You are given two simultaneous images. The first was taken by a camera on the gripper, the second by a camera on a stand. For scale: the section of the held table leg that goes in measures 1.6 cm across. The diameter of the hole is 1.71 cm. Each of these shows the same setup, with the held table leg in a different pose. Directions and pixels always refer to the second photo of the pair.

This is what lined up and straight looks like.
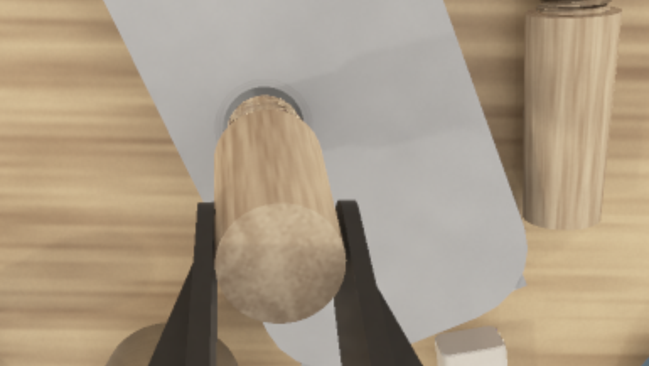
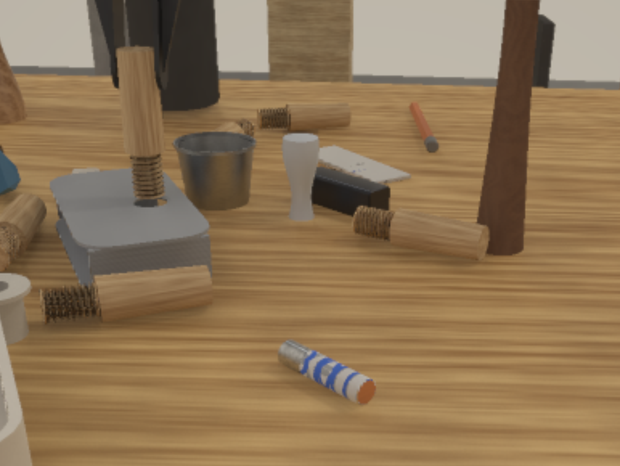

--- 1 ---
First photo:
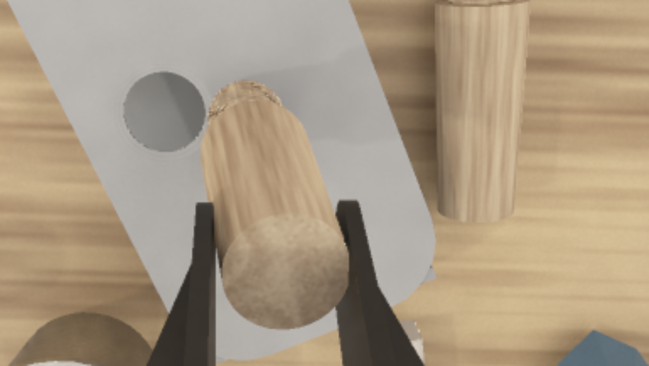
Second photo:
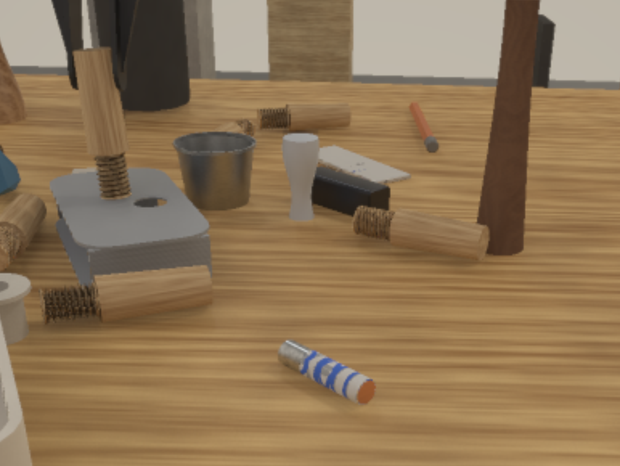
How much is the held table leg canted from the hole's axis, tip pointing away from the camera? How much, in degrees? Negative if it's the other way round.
-4.5
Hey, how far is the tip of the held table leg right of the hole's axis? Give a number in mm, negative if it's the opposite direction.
-16
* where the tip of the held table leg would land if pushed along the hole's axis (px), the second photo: [116, 200]
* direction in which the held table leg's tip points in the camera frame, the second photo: [0.05, 0.91, 0.41]

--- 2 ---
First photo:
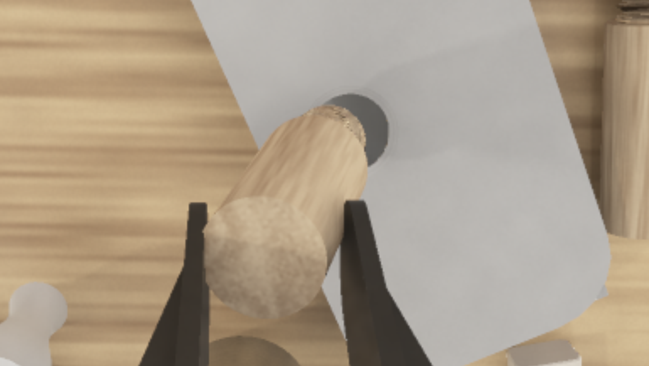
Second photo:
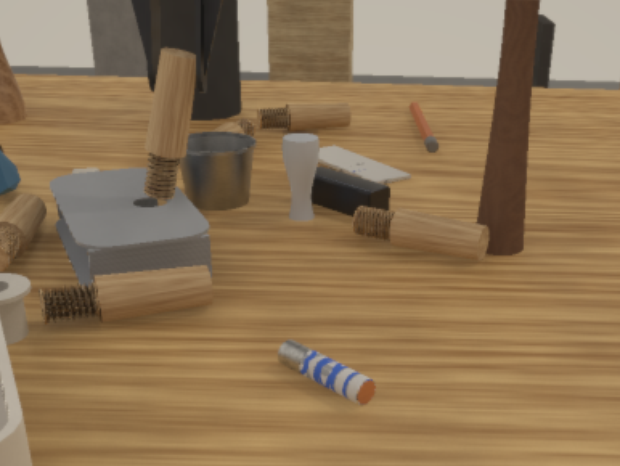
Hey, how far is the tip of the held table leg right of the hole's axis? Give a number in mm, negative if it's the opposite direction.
5
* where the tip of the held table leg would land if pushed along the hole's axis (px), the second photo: [159, 200]
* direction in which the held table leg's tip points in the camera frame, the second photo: [-0.25, 0.86, 0.45]

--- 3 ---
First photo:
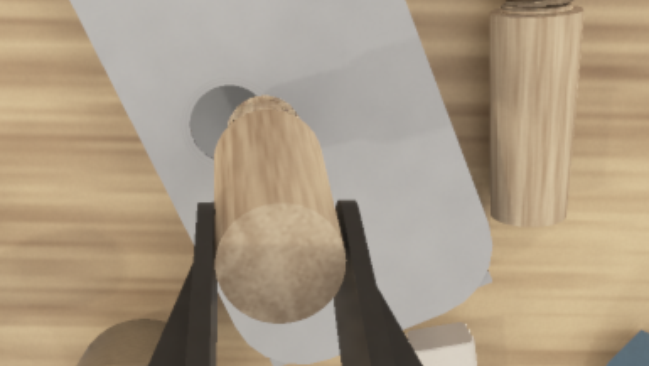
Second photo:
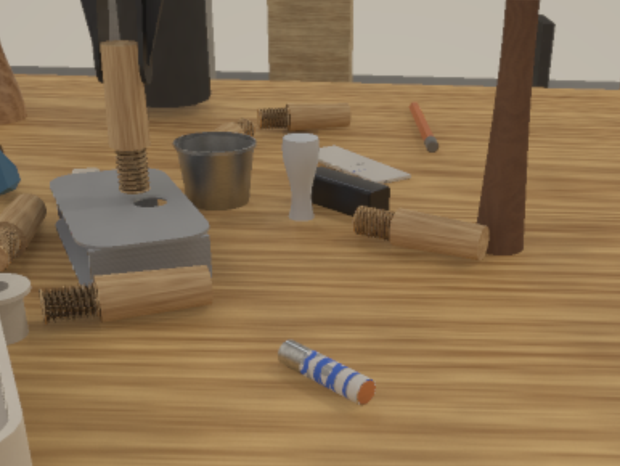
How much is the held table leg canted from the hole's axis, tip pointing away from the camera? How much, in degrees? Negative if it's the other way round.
0.0
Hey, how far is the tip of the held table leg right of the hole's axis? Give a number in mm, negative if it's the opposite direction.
-7
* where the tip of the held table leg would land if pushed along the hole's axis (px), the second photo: [135, 200]
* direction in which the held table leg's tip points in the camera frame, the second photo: [-0.02, 0.88, 0.47]
